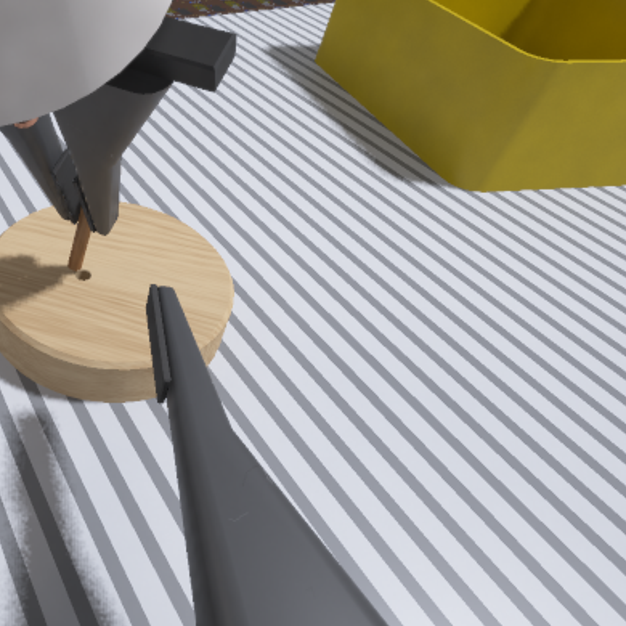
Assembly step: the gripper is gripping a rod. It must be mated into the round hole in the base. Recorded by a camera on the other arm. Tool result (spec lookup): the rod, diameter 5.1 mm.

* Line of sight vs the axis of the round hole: 49°
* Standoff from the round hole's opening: 2.0 mm
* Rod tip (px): (74, 265)
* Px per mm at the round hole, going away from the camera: 1.9
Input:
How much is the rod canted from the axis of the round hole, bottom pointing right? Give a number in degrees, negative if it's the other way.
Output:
-7
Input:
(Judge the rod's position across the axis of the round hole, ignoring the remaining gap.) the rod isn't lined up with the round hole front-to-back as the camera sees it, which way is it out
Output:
back, away from the camera
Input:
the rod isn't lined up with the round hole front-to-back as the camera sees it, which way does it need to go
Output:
forward, toward the camera
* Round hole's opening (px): (83, 274)
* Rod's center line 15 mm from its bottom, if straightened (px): (77, 231)
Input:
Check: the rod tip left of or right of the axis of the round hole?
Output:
Left
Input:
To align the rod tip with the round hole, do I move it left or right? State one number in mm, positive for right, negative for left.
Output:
3.2
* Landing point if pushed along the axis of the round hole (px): (74, 270)
